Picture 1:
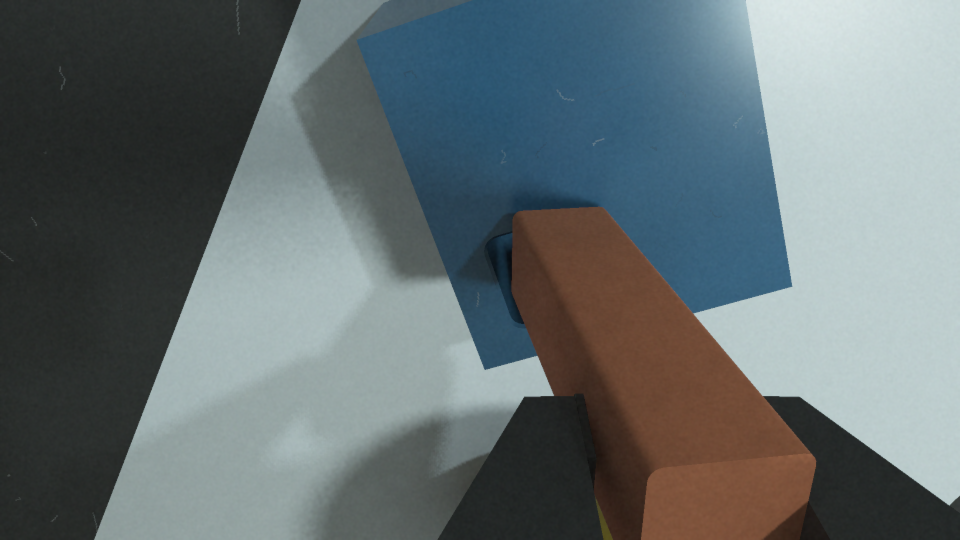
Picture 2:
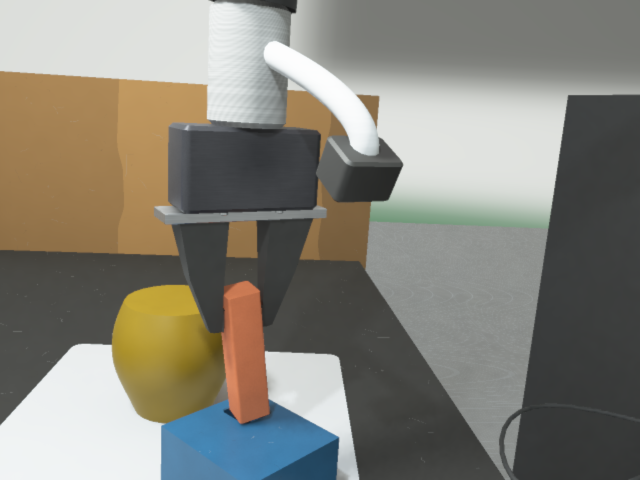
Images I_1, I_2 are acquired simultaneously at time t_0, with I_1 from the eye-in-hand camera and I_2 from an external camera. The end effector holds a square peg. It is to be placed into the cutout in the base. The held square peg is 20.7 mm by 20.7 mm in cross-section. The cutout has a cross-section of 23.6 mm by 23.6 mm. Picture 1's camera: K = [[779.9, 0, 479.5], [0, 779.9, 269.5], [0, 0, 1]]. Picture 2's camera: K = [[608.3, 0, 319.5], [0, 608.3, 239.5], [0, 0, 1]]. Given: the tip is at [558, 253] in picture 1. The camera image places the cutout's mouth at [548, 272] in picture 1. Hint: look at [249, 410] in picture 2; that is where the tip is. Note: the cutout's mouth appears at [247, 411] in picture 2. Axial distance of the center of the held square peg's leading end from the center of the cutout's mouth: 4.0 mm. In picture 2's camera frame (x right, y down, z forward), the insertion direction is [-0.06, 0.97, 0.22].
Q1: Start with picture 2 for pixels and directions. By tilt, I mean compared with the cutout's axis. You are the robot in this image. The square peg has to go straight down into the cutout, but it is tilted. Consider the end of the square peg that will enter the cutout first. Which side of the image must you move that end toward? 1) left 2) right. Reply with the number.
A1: 1
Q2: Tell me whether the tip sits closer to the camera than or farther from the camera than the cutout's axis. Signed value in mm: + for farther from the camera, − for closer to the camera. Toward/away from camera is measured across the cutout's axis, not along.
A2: -6.9
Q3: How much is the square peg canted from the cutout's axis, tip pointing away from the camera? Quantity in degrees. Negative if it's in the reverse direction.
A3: 6
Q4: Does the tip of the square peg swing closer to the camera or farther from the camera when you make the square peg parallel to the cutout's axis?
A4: closer
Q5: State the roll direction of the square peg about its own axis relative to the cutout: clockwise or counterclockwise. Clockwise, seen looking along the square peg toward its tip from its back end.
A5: clockwise
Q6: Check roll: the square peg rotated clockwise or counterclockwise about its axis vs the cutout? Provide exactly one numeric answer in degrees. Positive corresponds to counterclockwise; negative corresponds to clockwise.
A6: -18
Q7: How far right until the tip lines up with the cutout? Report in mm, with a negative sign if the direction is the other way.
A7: -1.4
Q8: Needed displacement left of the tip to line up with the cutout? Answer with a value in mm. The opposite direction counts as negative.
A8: 1.4
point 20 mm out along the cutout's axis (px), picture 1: [556, 317]
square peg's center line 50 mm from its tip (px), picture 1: [631, 375]
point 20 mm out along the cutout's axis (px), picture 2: [248, 383]
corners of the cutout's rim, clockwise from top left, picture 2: [221, 410], [249, 399], [272, 412], [245, 424]
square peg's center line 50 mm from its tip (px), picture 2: [243, 341]
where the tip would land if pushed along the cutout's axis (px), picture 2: [249, 416]
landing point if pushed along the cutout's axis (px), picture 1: [557, 245]
